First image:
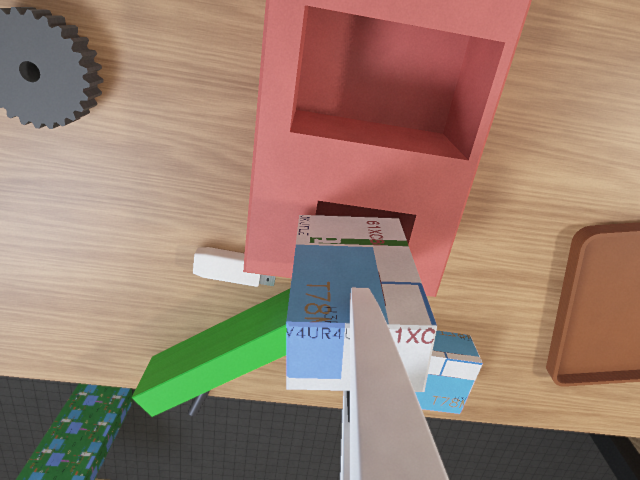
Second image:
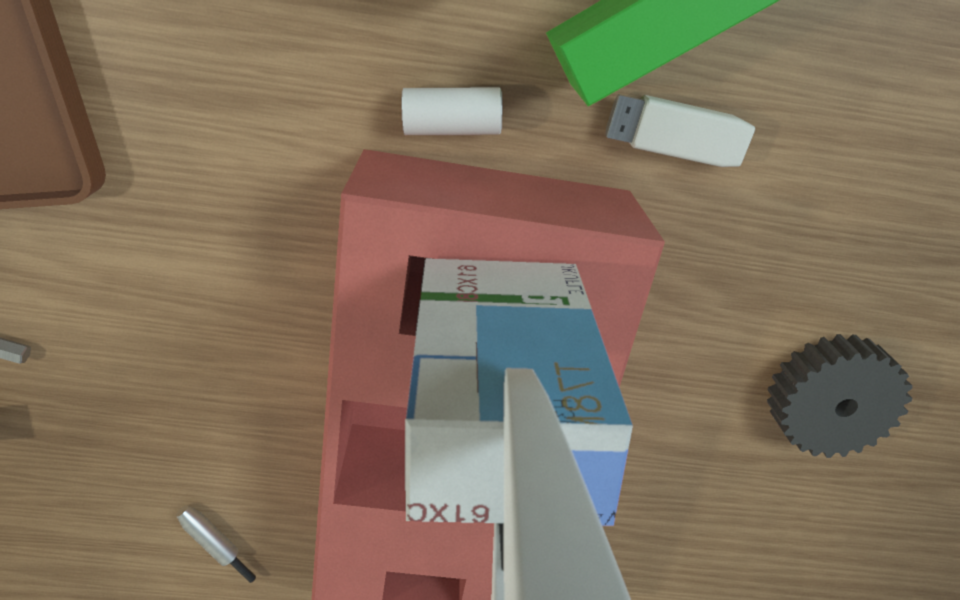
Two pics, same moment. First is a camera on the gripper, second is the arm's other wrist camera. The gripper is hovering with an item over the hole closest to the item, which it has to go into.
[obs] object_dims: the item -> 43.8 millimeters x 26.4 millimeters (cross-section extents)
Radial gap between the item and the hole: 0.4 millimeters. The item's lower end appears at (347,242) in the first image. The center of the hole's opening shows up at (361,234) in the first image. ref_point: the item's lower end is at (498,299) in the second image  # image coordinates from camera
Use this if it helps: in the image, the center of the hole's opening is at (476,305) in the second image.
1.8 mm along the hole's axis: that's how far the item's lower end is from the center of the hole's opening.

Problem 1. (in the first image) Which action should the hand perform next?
Turn the item 7° clockwise, as seen from its rear end. Shift the item 7.0 mm right and 1.8 mm towards the camera. Then slide it straight in.
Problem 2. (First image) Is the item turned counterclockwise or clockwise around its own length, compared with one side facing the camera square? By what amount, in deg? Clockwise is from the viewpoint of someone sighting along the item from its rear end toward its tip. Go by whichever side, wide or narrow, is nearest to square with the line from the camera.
clockwise, 9°
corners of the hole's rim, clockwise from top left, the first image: (317,200), (416,214), (402,266), (309,254)
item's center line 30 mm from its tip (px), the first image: (350,277)
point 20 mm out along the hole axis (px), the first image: (365,256)
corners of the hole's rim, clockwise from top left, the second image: (408,255), (556,276), (538,352), (398,333)
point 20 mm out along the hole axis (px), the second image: (477,339)
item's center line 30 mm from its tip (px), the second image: (503,352)
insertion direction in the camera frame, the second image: [-0.02, -0.46, 0.89]
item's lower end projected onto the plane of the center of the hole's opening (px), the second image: (497,297)
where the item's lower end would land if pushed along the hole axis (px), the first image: (347,240)
